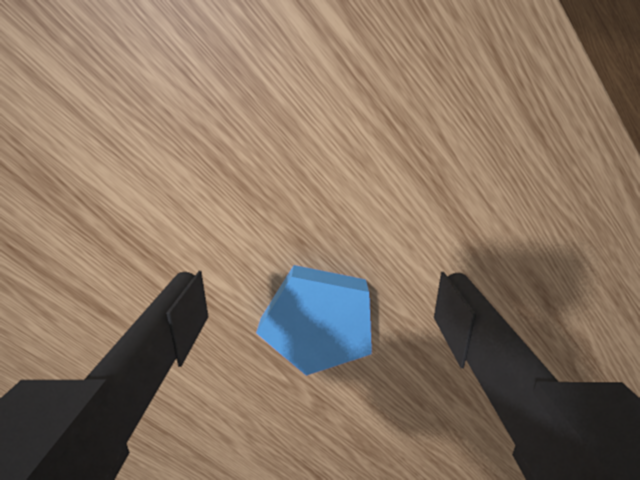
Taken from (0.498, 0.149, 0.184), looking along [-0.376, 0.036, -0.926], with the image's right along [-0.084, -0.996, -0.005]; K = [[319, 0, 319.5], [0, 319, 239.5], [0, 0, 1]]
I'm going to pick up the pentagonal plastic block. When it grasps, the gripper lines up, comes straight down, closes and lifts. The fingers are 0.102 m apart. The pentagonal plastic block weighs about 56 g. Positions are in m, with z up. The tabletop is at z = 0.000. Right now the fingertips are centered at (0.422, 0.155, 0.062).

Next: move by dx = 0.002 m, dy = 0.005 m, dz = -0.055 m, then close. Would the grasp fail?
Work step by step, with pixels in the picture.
Open fingertips: (228, 243) and (398, 243)
Their height above the table: 0.007 m
Way in: clear.
Between the pads: nothing. They close 0.006 m to the side of it.
Answer: Yes

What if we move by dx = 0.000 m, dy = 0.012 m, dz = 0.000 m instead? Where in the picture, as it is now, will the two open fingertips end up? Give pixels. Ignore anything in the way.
(178, 296) and (408, 297)

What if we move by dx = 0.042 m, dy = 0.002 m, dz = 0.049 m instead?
(95, 254) and (505, 255)

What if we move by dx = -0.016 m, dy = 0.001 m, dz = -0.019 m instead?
(222, 301) and (421, 302)

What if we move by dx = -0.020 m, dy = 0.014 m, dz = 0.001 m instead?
(183, 335) and (404, 336)

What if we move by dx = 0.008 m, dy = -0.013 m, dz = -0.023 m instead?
(243, 254) and (449, 255)
